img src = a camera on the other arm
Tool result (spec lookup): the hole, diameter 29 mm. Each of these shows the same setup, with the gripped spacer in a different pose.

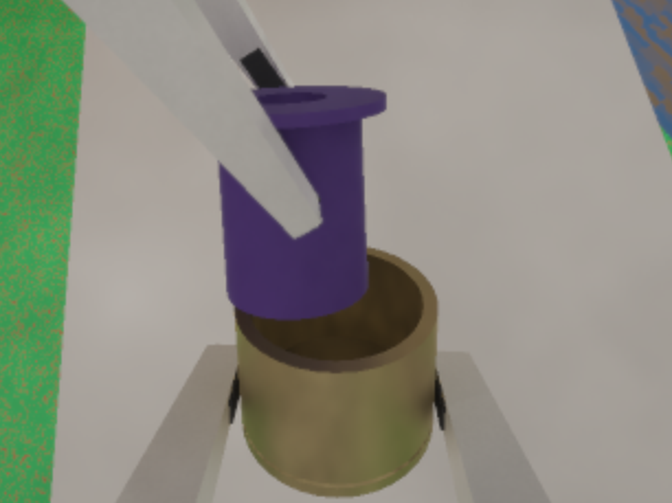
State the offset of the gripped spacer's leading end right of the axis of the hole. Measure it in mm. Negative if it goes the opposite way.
-6
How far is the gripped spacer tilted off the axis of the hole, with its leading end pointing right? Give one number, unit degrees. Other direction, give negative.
1
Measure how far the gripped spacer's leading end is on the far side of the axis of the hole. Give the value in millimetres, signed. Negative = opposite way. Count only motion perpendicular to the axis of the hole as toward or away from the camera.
1
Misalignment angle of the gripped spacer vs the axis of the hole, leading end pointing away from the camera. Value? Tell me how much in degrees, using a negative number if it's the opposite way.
-10
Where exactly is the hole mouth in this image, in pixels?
(335, 298)

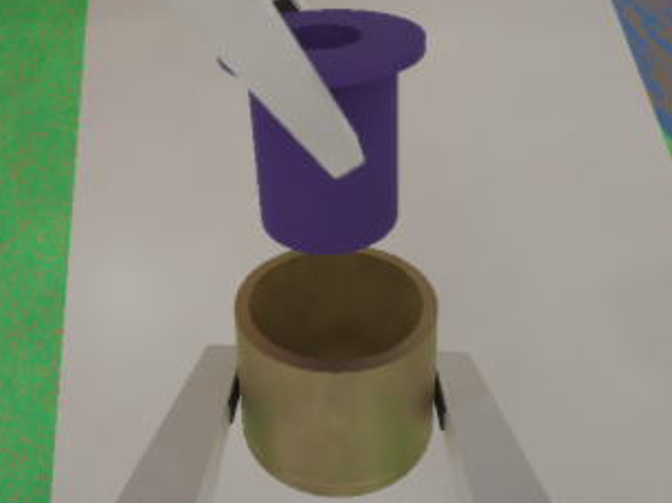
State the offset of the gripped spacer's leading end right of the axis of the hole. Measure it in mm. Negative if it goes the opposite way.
-1
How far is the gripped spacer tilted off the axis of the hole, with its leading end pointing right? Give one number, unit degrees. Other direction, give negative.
2
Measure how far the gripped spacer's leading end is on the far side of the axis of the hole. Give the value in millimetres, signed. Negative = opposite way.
7
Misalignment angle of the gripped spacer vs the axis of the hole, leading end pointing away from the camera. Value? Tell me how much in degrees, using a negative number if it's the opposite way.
5
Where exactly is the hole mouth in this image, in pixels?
(335, 298)

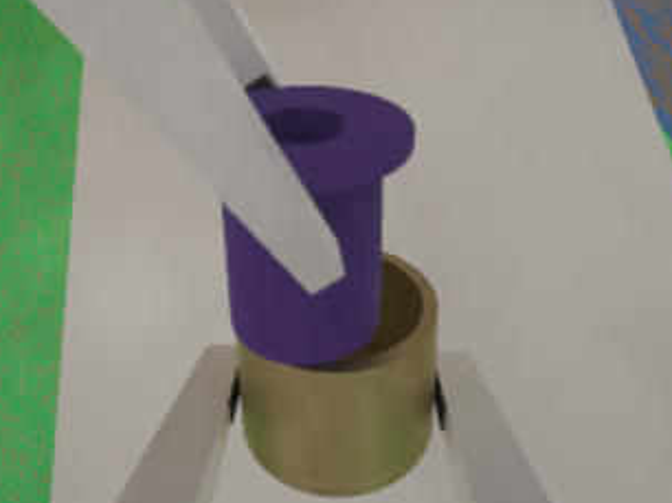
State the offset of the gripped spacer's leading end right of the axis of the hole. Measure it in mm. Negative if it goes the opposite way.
-5
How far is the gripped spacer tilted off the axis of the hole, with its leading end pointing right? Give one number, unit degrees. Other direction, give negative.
0
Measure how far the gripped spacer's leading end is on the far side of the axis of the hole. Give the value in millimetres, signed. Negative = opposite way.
-5
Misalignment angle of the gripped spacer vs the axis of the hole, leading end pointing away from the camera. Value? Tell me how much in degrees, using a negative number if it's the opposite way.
3
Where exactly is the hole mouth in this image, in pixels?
(335, 298)

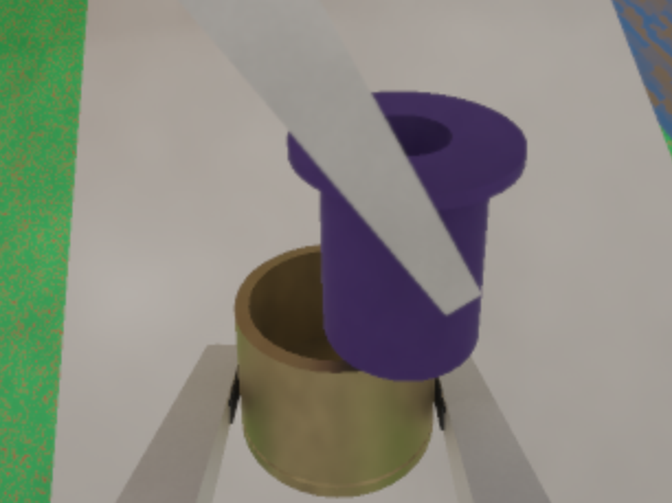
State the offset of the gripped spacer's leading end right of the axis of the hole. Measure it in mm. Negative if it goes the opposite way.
10
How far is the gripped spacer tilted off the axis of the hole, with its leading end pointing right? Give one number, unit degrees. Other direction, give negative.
0
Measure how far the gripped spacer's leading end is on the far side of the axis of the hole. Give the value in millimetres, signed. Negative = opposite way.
-7
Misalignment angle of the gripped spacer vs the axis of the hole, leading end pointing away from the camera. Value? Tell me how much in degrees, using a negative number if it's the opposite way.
4
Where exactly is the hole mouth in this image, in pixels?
(335, 298)

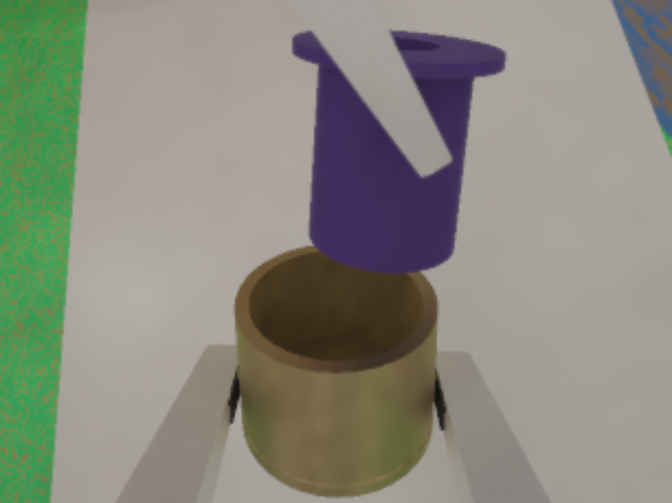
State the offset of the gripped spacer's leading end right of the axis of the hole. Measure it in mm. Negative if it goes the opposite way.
7
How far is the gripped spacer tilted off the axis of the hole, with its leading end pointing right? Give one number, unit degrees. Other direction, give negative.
-4
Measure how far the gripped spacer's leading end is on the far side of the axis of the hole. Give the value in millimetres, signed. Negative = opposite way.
1
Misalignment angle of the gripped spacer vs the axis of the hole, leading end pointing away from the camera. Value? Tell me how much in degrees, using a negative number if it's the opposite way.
-5
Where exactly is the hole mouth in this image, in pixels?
(335, 298)

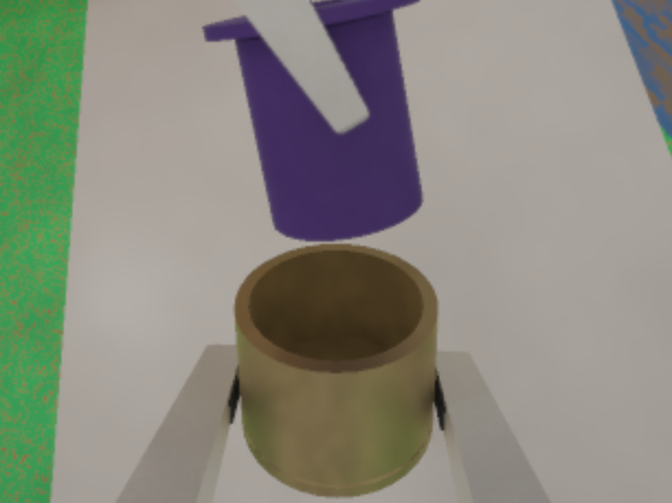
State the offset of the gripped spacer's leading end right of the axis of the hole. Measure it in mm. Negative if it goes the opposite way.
2
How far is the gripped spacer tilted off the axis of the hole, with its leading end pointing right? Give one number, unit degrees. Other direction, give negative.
10
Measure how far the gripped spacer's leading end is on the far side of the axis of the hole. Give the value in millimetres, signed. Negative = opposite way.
-2
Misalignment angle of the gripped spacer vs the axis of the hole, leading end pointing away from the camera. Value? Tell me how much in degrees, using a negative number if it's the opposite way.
-7
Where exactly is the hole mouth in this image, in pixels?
(335, 298)

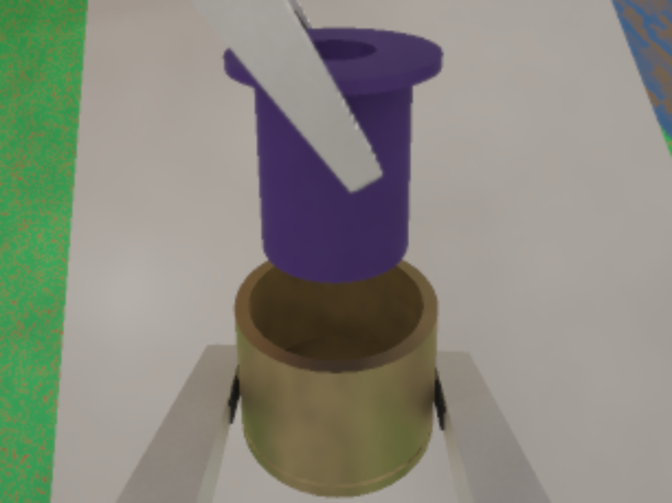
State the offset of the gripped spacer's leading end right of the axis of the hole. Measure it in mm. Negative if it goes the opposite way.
0
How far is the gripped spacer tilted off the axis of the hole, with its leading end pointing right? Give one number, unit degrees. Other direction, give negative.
0
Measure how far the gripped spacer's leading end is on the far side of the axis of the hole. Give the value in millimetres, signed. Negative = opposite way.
0
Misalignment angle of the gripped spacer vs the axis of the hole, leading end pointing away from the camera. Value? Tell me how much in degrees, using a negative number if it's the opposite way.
0
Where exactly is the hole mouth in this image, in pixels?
(335, 298)

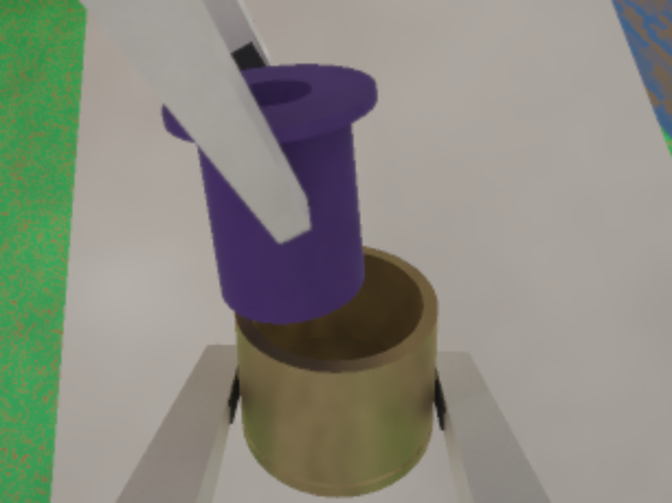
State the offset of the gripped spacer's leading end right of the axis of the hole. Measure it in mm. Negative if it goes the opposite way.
-7
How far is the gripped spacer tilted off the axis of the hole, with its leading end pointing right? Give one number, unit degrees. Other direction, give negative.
4
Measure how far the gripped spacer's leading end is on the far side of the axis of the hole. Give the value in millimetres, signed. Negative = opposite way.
-1
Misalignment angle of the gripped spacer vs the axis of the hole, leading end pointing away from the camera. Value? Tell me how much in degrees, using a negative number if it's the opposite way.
-1
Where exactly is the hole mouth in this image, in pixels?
(335, 298)
